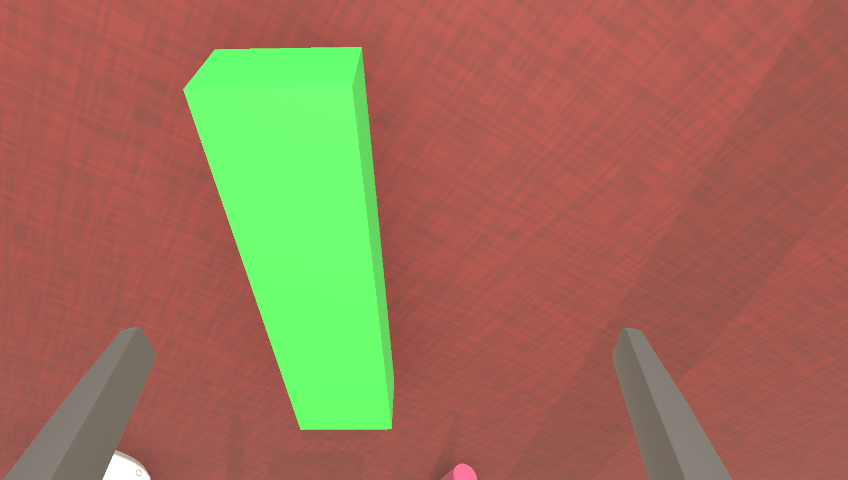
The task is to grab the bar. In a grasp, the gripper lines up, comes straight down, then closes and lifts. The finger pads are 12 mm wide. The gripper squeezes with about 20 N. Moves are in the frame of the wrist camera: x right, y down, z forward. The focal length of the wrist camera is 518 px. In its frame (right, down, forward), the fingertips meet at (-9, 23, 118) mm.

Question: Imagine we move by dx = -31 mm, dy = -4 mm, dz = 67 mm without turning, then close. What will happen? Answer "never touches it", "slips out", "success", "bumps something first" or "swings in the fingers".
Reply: success
